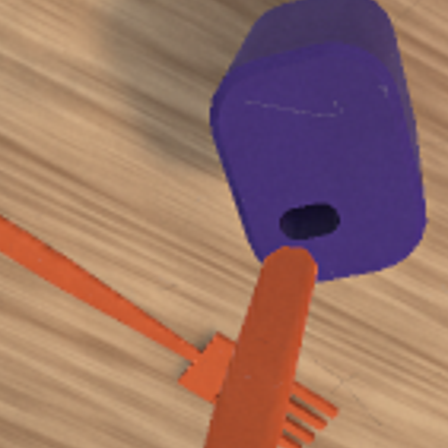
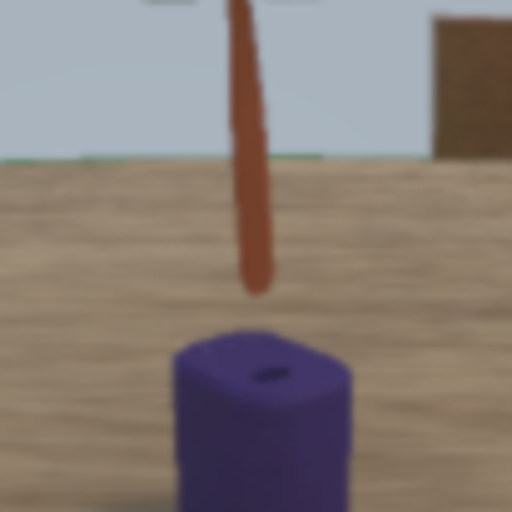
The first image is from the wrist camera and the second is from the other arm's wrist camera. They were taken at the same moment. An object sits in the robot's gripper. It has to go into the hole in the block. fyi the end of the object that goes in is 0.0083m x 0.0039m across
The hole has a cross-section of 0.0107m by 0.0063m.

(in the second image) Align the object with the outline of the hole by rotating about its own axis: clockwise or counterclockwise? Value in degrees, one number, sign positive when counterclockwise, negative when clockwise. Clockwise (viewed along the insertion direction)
19
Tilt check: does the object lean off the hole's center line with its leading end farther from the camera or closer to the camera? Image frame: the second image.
farther
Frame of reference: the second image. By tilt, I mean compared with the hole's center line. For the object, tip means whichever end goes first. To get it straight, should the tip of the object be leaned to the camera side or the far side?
Lean it 2° to the camera side.
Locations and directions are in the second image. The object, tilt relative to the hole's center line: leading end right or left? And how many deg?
2° right
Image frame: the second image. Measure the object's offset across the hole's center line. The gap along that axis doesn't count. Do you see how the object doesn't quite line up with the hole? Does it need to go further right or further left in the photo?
It needs to go further right.
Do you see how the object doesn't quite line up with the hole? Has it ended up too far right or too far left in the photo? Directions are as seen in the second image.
It's ended up too far left.
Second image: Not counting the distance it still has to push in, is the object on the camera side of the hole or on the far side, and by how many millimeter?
On the far side, 2.9 mm.
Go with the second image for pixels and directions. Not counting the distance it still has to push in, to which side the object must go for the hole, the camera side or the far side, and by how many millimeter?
To the camera side, 2.9 mm.
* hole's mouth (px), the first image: (309, 221)
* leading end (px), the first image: (293, 254)
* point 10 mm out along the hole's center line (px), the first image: (305, 248)
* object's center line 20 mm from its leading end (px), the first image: (273, 326)
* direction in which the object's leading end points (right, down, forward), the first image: [0.13, -0.43, 0.89]
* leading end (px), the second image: (258, 292)
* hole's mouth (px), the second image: (270, 374)
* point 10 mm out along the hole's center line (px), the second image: (269, 333)
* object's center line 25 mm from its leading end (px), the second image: (252, 185)
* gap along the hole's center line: 18.7 mm
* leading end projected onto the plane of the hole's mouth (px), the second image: (259, 369)
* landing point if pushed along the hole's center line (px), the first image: (303, 203)
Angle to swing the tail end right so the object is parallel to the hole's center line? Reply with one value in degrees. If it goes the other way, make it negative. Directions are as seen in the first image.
2
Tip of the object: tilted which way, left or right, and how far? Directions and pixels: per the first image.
2° to the right
